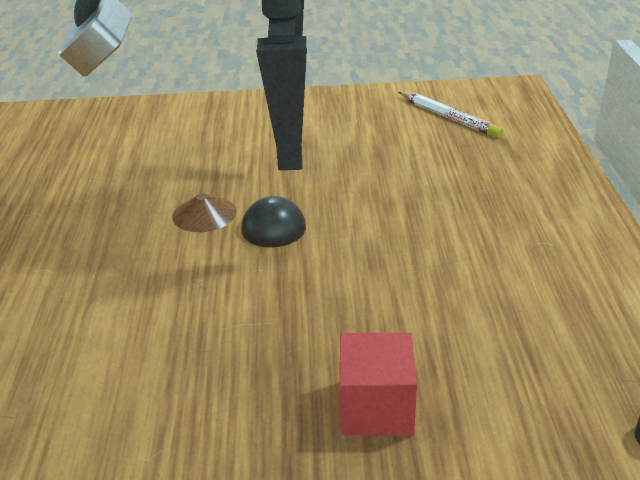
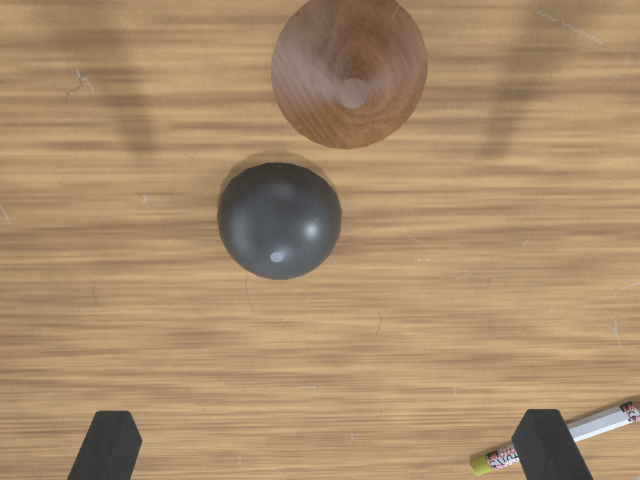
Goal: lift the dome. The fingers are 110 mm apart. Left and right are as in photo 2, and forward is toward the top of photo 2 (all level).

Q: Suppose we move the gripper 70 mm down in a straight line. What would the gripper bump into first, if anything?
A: Nothing
